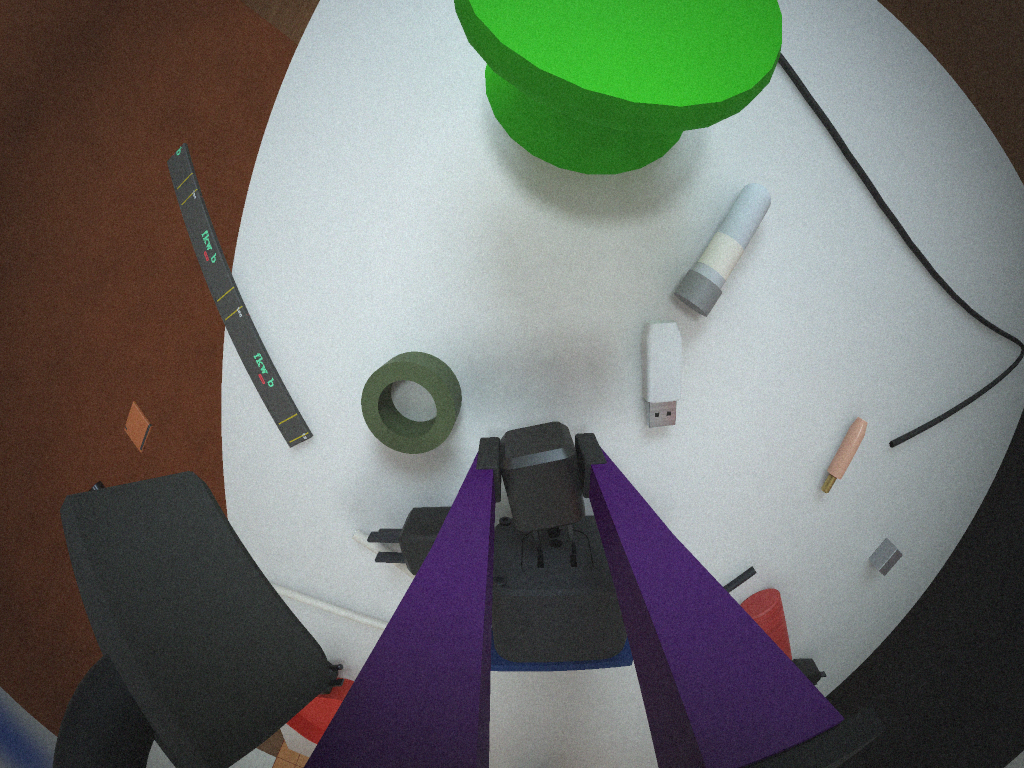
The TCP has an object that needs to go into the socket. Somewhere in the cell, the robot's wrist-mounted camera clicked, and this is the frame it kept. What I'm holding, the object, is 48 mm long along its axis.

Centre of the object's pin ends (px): (556,544)
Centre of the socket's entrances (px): (556,552)
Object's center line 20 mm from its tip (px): (547,504)
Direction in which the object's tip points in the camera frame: [0.21, 0.93, 0.29]
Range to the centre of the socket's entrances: 16.4 cm
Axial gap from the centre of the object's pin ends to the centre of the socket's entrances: 2.6 mm
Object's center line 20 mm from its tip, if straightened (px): (557,503)
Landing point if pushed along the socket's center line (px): (556,549)
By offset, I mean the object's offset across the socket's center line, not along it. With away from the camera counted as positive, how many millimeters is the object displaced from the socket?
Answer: 2.3 mm
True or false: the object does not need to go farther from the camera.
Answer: True
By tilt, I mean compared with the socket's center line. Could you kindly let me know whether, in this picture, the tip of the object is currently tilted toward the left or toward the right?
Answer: The tip is tilted toward the right.
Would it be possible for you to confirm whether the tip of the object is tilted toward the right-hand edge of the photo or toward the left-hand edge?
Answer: It is tilted toward the right-hand edge.
